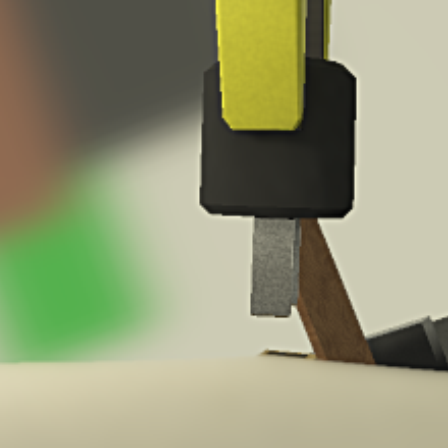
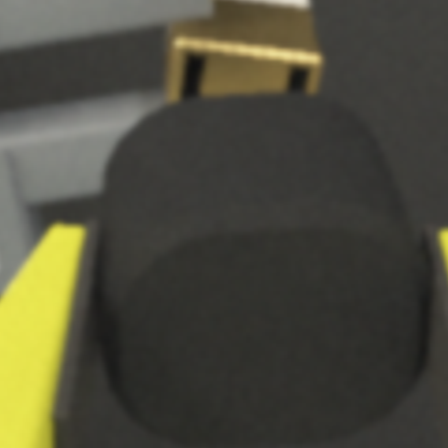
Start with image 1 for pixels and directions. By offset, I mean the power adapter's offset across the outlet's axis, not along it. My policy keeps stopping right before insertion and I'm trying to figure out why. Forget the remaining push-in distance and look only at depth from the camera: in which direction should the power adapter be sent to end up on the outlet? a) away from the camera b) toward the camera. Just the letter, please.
a

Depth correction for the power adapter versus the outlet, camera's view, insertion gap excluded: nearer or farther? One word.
farther

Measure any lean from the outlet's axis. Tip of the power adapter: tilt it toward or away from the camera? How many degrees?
Away, 3°

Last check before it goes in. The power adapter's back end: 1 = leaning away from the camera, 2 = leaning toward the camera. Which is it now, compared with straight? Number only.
1
